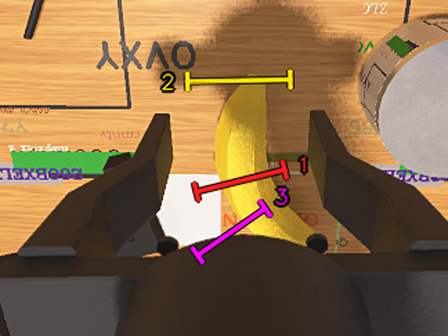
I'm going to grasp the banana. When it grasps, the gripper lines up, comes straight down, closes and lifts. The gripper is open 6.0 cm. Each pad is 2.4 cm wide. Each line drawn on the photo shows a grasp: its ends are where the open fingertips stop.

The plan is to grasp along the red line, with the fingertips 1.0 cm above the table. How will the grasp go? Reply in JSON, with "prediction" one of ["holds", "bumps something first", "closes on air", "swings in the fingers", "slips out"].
{"prediction": "holds"}
